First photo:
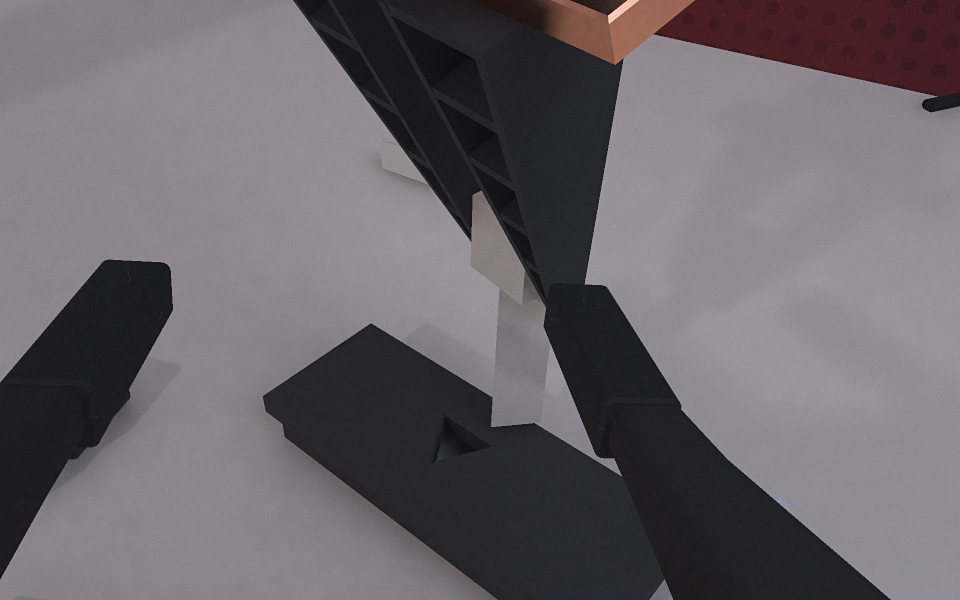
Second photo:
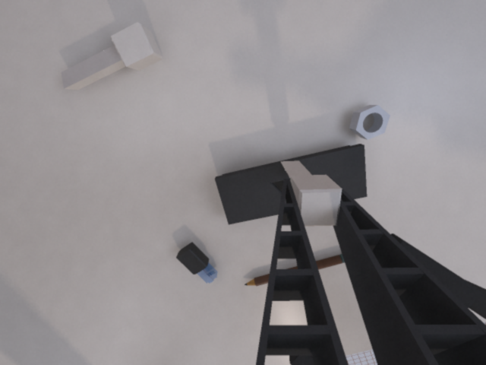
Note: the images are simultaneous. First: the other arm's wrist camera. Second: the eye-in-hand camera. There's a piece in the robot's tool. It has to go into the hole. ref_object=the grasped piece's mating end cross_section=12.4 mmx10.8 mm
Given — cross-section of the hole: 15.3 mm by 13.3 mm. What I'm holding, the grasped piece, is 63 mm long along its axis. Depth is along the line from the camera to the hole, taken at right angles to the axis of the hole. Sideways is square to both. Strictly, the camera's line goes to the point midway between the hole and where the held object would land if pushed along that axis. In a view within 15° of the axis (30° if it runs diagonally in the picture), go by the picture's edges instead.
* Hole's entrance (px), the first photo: [456, 439]
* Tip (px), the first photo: [513, 414]
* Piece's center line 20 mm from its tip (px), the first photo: [518, 355]
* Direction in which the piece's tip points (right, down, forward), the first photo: [-0.03, 0.78, 0.63]
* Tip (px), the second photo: [289, 166]
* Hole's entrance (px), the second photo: [283, 186]
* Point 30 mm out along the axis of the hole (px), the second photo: [292, 205]
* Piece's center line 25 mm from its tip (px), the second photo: [297, 178]
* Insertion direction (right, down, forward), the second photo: [0.03, -0.35, 0.94]
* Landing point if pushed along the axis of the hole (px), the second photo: [288, 165]
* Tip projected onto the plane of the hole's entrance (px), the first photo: [512, 418]
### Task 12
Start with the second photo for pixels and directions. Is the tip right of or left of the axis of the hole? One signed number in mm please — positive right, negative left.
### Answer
10.1
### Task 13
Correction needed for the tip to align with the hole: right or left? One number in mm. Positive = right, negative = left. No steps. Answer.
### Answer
-10.1
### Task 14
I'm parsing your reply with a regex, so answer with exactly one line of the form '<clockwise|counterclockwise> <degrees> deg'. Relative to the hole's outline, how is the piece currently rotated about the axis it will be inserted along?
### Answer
clockwise 12 deg
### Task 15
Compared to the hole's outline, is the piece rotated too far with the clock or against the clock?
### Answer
with
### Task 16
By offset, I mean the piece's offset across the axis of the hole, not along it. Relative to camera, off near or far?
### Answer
Near
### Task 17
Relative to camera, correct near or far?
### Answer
Far
